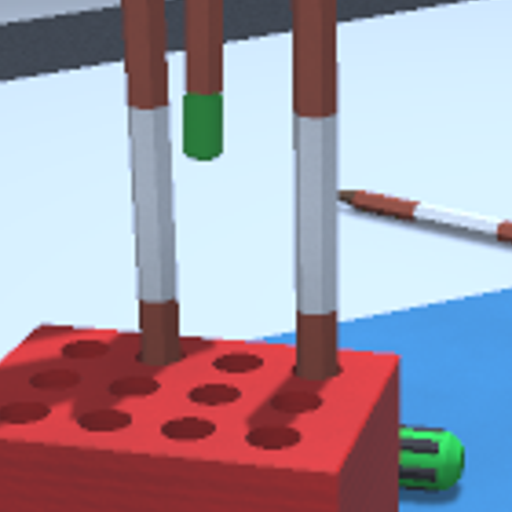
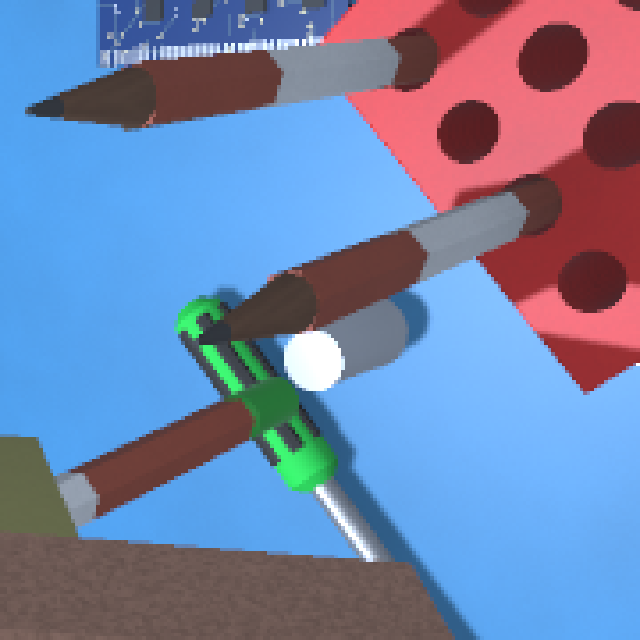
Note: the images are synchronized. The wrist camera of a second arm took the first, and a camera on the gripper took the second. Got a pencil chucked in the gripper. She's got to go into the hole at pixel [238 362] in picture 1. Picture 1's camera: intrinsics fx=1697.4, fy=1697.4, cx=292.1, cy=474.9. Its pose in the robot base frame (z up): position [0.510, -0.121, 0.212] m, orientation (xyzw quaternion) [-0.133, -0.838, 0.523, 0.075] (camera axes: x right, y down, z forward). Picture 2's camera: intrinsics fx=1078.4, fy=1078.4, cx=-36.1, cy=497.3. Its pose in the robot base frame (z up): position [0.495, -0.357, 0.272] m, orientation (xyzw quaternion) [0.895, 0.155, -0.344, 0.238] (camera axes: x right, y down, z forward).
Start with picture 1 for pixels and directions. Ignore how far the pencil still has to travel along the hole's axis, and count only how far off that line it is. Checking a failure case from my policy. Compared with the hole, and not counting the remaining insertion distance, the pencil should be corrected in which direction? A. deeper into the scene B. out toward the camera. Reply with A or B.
B

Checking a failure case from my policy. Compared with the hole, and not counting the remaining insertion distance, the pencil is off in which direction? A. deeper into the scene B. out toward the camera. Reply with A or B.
A

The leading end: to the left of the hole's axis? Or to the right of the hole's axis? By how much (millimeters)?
5.2 mm left

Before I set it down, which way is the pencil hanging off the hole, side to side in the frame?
Left

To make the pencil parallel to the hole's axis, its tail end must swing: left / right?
Left

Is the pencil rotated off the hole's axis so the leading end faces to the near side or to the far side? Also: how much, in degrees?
3 degrees to the near side

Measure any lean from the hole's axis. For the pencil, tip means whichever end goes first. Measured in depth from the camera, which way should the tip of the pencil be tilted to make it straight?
Away from the camera
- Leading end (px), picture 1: x=202, y=157
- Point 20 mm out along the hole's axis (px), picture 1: x=234, y=254
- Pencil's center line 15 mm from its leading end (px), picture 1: x=203, y=77
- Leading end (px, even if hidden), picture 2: x=281, y=397
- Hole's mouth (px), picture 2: x=468, y=131
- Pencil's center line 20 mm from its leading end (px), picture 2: x=204, y=435
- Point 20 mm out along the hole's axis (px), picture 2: x=412, y=146
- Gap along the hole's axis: 26.1 mm
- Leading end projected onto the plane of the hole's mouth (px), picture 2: x=357, y=358
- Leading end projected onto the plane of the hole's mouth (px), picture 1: x=207, y=287
